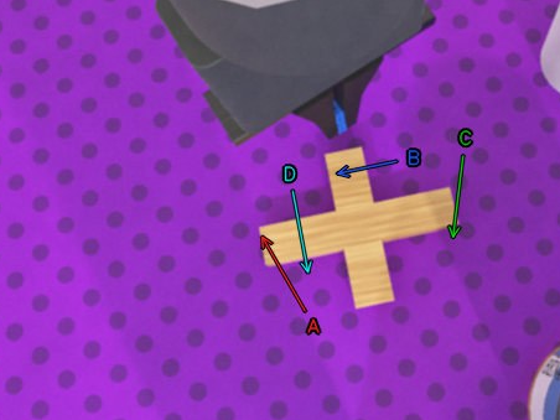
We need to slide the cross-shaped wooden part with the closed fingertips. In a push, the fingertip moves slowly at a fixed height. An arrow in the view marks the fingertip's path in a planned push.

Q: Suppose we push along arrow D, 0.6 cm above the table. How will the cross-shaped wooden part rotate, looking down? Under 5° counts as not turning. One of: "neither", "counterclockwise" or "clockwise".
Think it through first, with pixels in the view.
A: The push goes from [292, 190] to [307, 272].
In the view, it goes mostly down.
The center of mass is at [359, 227].
The push's line passes left of the center of mass.
Pushing down, left of the center of mass, turns it counterclockwise.
Answer: counterclockwise
